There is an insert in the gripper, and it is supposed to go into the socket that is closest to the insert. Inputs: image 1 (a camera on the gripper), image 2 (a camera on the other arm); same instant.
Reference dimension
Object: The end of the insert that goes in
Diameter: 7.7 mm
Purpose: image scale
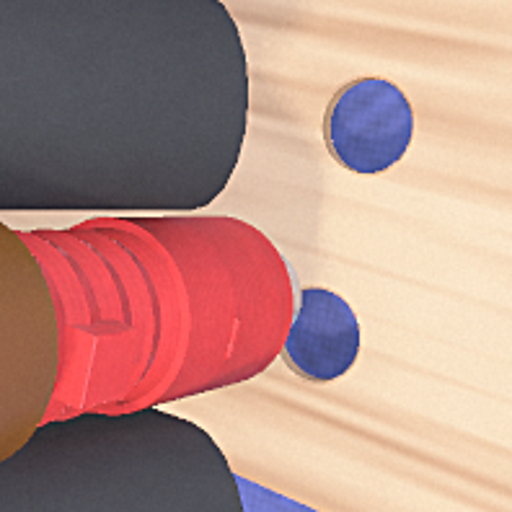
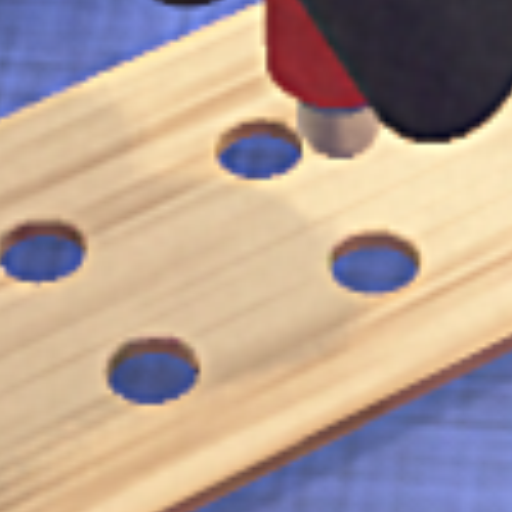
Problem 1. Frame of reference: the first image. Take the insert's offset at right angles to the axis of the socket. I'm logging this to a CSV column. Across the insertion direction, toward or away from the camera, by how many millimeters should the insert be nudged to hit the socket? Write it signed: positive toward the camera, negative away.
-1.8

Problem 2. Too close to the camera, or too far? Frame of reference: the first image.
Too close.

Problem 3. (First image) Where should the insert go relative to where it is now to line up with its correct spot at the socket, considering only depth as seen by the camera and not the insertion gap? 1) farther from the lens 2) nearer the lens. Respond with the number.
1

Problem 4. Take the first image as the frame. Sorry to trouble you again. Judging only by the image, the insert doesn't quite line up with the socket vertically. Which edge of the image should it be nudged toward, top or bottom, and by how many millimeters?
Bottom, 4.3 mm
